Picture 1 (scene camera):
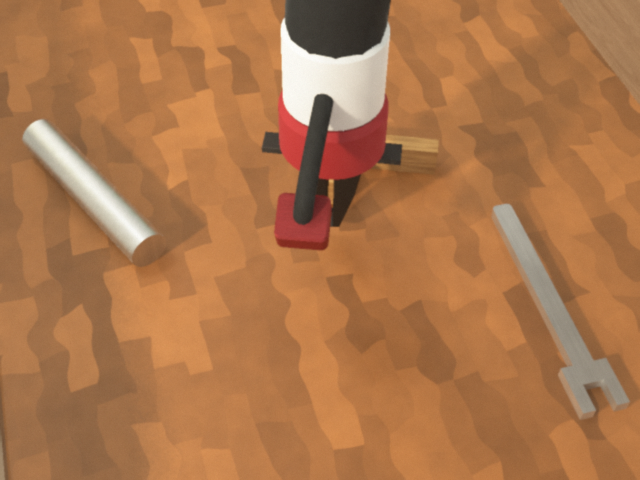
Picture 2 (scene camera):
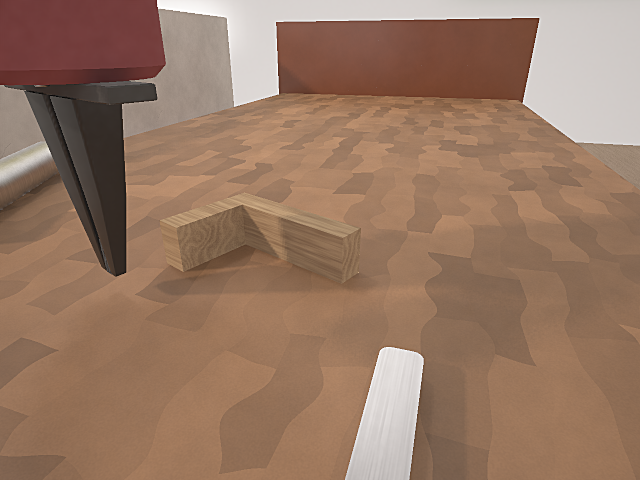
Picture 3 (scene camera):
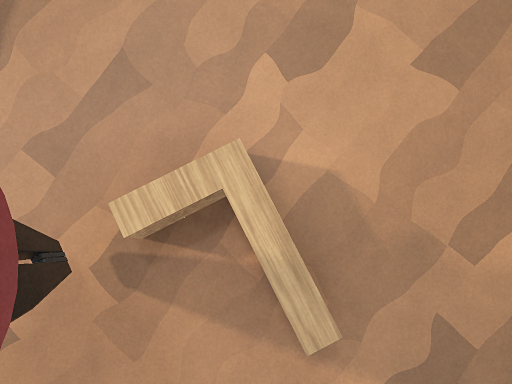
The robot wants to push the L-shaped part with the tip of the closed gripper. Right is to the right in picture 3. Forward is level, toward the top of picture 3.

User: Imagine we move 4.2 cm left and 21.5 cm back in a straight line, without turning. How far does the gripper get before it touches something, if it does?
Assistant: All the way
